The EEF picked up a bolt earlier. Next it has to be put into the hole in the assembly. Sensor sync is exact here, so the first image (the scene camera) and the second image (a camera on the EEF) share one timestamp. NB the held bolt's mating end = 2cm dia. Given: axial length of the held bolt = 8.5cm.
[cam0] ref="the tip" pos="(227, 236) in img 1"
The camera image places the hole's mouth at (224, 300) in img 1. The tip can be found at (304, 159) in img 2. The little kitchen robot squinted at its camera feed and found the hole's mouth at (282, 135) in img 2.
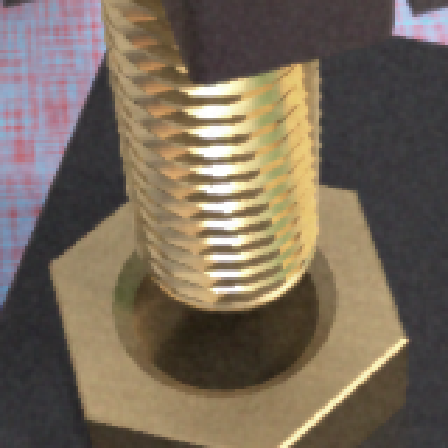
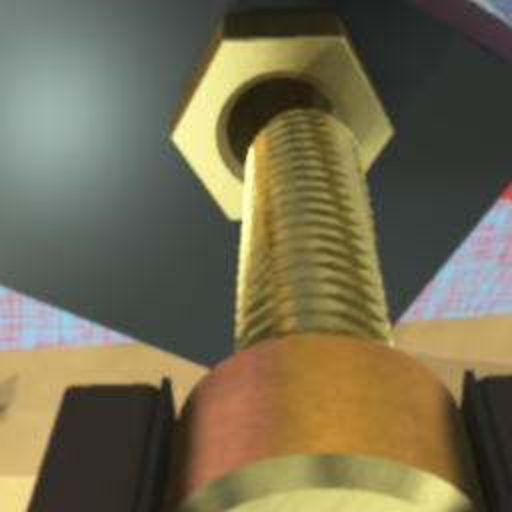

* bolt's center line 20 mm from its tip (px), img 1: (219, 129)
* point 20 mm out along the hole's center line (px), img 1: (211, 193)
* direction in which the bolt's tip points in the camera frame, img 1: [0.08, 0.49, 0.87]
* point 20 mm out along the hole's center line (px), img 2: (288, 188)
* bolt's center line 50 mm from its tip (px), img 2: (313, 342)
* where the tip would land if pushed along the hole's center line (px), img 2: (301, 143)
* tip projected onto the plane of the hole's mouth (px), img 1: (231, 270)
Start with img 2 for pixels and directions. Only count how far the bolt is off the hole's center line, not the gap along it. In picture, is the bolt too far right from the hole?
Yes
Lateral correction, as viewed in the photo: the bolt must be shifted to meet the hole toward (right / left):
Left
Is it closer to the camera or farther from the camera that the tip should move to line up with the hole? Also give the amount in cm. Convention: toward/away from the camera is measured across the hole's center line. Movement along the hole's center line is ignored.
closer, 0.21 cm
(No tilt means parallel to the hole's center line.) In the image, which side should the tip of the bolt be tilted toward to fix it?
Left
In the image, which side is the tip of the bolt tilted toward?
Right
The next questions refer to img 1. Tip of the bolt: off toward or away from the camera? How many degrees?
Away, 3°
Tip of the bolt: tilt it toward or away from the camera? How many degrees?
Toward, 3°
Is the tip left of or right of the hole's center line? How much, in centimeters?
right, 0.11 cm
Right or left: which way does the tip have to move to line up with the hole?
left
